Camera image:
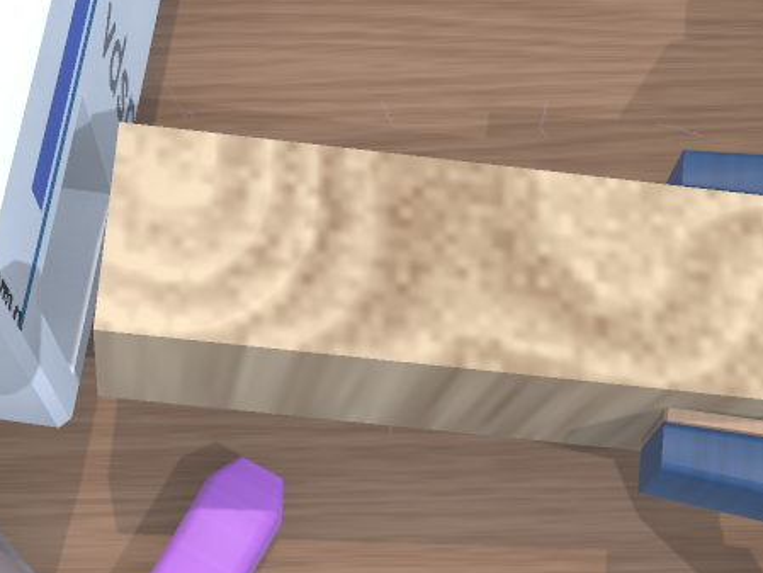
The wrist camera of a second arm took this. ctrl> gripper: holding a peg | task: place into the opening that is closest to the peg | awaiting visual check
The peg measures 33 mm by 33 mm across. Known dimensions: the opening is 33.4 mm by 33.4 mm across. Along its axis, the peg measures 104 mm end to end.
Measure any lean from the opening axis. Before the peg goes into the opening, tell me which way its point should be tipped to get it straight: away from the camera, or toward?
Away
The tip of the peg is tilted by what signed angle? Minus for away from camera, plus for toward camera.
+8°
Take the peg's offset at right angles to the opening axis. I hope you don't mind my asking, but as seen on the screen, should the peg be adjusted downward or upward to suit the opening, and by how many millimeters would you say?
Upward, 3.1 mm
